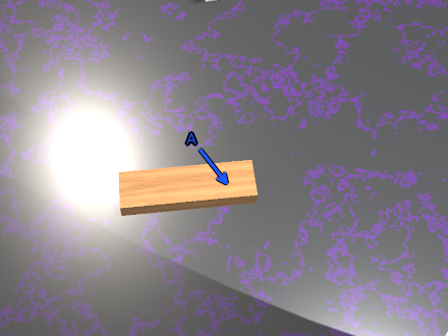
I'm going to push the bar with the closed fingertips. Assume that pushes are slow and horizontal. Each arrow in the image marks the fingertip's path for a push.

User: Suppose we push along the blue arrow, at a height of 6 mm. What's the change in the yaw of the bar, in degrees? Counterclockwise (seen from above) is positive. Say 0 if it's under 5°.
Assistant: -22

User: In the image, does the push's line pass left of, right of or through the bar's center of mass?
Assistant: Right of it

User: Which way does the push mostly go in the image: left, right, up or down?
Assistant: down

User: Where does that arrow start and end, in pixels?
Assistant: From [200, 150] to [226, 182]
